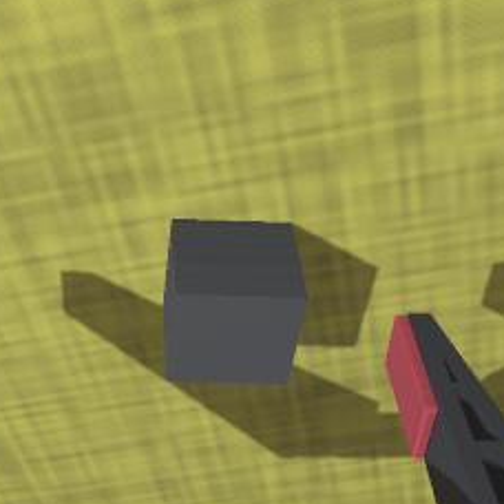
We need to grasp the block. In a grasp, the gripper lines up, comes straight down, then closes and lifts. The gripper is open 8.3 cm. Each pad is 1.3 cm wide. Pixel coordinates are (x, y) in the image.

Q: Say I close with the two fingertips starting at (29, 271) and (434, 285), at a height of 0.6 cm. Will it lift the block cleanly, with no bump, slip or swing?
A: Yes
